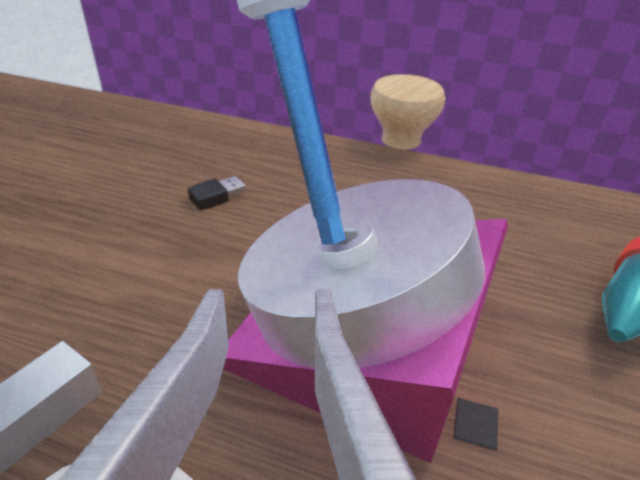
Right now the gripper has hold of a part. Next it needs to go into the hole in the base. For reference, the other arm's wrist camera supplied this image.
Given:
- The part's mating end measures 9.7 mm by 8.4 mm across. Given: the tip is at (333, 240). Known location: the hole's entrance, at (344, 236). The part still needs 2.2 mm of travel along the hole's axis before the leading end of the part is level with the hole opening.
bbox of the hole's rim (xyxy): [331, 229, 356, 243]
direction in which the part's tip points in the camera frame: [0.22, 0.91, 0.34]
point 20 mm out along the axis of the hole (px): (326, 187)
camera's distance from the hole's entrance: 18.1 cm
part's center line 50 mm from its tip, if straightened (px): (283, 104)
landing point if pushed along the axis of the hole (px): (335, 245)
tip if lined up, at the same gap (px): (342, 230)

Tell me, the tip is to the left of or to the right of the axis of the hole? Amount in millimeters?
left, 4.1 mm

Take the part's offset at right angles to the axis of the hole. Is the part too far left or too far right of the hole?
left

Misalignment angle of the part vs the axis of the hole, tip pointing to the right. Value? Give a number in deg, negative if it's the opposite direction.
-6.3

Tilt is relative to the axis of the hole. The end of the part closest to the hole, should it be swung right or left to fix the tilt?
It should be swung right.

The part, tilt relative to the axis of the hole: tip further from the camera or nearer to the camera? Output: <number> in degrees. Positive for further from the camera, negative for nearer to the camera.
-7.7

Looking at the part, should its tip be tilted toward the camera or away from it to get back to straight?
away

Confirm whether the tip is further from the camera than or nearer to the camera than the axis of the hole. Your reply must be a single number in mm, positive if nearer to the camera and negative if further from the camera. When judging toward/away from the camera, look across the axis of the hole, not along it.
+4.7

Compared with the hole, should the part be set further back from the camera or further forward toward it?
Further back
